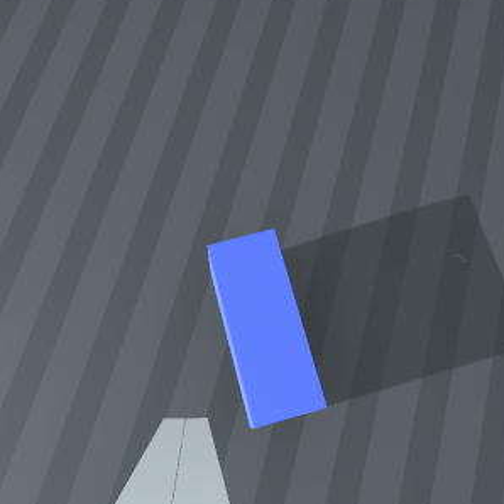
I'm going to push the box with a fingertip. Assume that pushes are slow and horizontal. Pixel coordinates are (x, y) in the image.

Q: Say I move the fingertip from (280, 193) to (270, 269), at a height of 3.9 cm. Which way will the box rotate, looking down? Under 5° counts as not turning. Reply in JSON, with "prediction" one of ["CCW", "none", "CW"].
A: {"prediction": "none"}
